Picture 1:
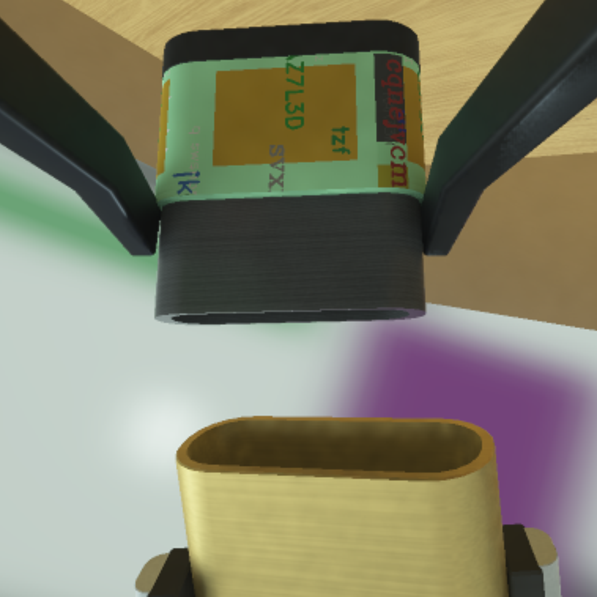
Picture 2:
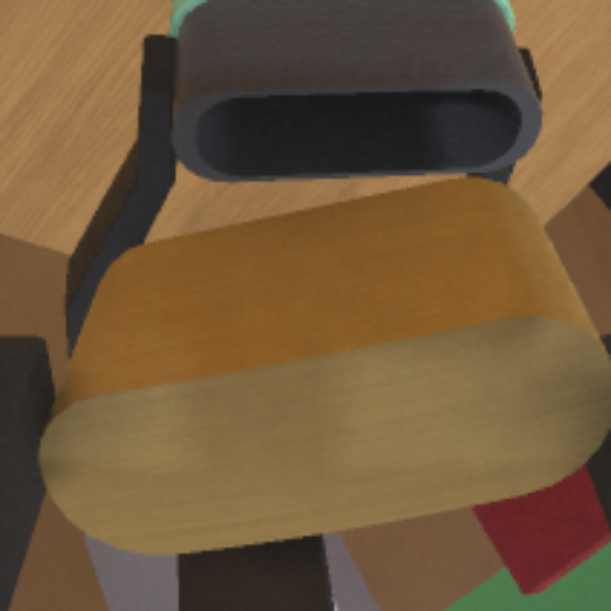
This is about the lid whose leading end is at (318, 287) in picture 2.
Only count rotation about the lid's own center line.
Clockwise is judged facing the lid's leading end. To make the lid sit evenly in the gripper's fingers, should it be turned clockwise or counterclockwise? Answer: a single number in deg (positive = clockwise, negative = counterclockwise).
-13
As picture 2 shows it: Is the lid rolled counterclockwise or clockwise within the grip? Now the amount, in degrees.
Counterclockwise, 13°
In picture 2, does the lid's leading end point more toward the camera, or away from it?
Away
